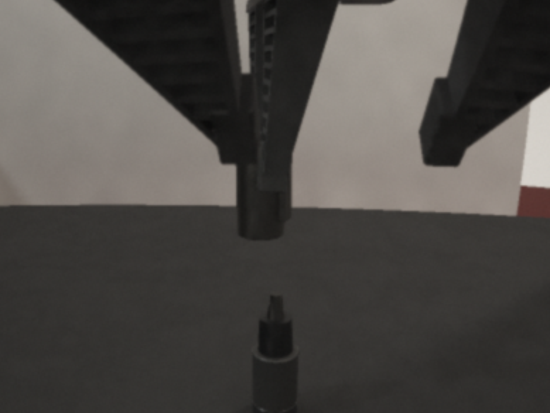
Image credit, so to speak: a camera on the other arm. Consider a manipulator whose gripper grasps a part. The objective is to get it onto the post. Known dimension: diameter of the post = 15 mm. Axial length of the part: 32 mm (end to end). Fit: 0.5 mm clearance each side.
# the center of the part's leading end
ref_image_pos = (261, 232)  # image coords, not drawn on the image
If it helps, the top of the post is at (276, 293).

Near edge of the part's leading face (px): (260, 241)
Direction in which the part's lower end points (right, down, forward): [-0.02, 0.92, 0.40]

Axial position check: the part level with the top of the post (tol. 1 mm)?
No
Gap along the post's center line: 26.0 mm
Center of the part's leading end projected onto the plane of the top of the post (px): (260, 294)

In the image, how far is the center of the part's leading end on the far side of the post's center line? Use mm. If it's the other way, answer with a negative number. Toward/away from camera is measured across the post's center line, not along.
-1.0

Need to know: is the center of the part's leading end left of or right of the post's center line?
Left

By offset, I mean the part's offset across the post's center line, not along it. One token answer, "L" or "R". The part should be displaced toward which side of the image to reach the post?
R

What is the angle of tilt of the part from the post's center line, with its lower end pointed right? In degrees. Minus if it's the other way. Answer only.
+1
